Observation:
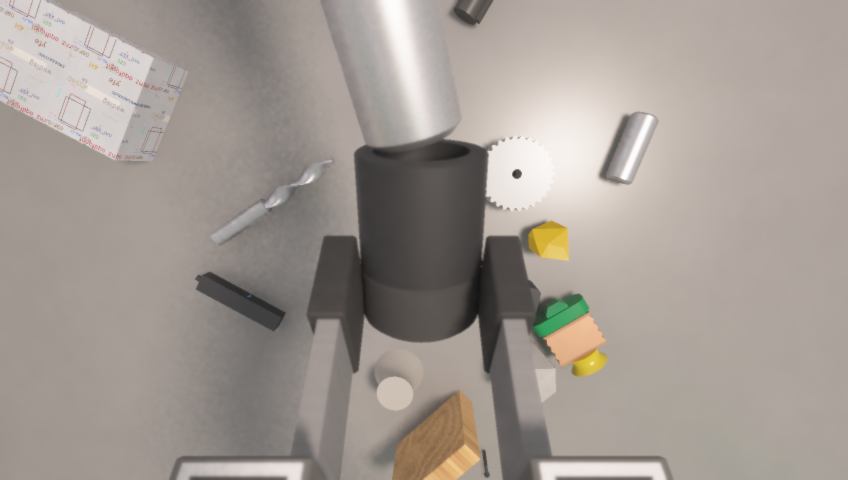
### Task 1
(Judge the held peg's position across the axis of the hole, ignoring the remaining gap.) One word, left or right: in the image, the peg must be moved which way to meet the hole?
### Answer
right
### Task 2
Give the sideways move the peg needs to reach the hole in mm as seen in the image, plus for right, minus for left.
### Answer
+1.2 mm
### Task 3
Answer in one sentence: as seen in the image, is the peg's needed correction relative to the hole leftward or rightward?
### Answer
Its needed correction is rightward.
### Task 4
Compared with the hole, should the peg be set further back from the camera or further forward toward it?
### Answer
Further back
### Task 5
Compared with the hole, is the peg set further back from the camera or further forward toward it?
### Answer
Further forward
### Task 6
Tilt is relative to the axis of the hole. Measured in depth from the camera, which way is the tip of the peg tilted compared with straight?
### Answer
Away from the camera
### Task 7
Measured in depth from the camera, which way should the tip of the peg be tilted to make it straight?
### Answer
Toward the camera
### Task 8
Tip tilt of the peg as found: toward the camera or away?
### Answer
As found, the tip is tilted 5° away from the camera.
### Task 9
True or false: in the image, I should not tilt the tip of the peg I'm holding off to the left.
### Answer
False
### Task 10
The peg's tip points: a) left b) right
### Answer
b
